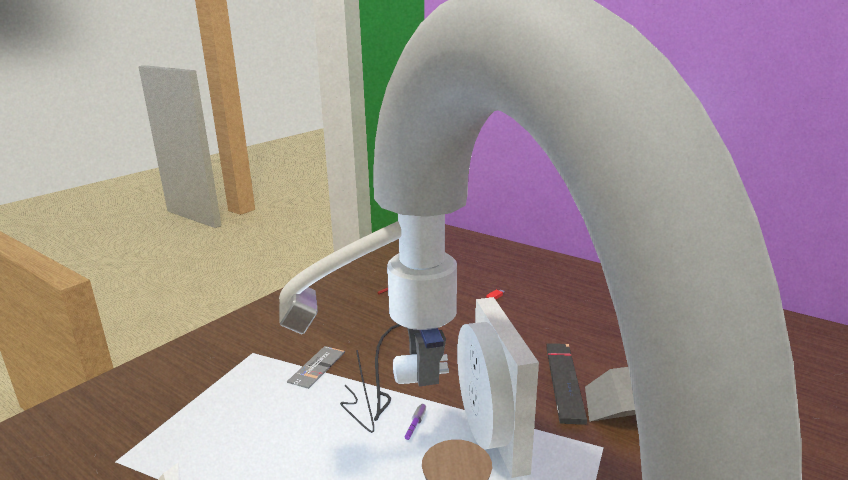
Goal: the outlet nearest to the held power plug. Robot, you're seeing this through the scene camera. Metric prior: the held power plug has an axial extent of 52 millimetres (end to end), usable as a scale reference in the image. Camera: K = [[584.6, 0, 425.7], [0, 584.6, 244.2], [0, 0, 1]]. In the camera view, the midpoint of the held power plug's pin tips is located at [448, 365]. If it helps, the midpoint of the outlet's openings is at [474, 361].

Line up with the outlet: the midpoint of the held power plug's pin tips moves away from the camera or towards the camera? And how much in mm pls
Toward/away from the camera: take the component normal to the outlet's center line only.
Unclear from this view: somewhere between 7.0 mm towards and 10.0 mm away. A closer look or another angle would help.
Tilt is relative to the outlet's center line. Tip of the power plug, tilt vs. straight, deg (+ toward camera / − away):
16°
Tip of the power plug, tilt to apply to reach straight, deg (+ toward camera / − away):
-16°
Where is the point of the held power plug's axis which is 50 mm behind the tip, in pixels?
[396, 370]
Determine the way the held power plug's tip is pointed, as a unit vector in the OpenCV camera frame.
[0.99, -0.11, -0.08]
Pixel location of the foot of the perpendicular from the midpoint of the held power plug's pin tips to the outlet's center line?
[448, 365]
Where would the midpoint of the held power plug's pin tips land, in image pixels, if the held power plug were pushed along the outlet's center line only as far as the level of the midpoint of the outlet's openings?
[474, 361]
